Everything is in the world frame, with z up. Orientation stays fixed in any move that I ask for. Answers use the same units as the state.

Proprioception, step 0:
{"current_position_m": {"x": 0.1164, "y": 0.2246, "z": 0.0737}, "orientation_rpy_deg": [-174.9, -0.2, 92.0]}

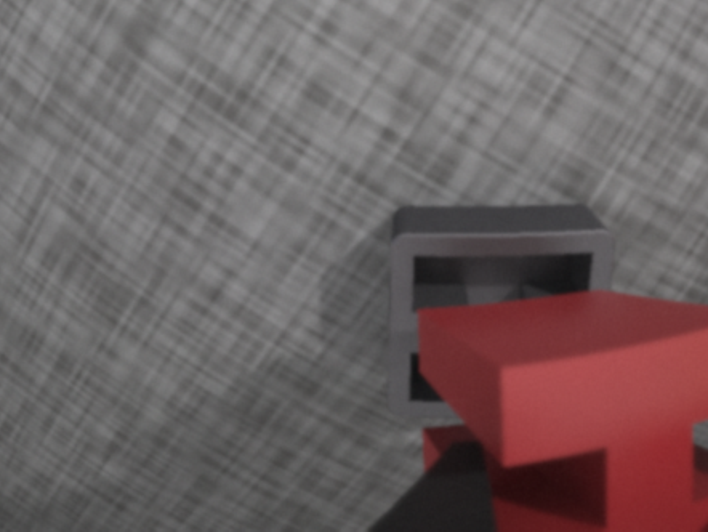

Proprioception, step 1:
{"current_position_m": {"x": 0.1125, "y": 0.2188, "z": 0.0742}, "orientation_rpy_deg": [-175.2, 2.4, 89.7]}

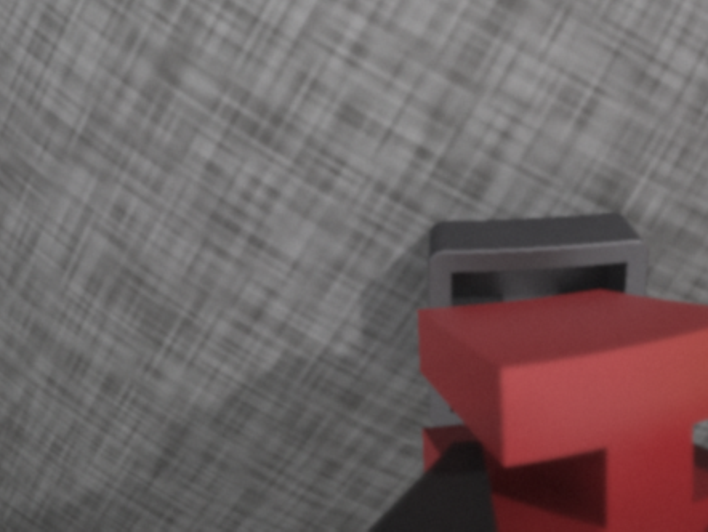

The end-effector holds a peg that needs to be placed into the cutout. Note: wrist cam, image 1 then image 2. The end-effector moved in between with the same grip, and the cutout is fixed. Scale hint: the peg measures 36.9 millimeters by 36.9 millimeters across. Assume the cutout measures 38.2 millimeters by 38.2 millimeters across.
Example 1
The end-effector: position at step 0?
{"x": 0.1164, "y": 0.2246, "z": 0.0737}
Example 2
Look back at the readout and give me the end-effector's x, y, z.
{"x": 0.1125, "y": 0.2188, "z": 0.0742}
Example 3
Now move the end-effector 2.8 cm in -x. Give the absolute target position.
{"x": 0.0845, "y": 0.2188, "z": 0.0742}
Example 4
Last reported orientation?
[-175.2, 2.4, 89.7]
